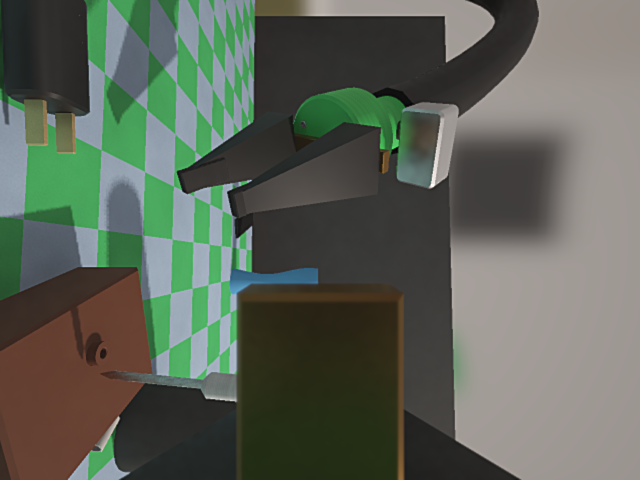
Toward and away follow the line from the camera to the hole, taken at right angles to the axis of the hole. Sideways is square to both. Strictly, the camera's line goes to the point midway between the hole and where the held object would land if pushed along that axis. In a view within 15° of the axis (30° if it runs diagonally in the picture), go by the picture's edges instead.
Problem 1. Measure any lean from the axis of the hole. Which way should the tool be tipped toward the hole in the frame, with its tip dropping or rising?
dropping
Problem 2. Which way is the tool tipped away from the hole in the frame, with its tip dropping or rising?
rising
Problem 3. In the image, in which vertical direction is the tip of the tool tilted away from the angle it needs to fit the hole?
Up
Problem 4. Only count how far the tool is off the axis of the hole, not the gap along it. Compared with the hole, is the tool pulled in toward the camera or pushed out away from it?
Pulled in
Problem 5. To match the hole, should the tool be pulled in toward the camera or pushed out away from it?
Pushed out
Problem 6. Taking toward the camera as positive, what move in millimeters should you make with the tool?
-2.5 mm
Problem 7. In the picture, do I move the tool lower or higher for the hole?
Move it higher in the picture.
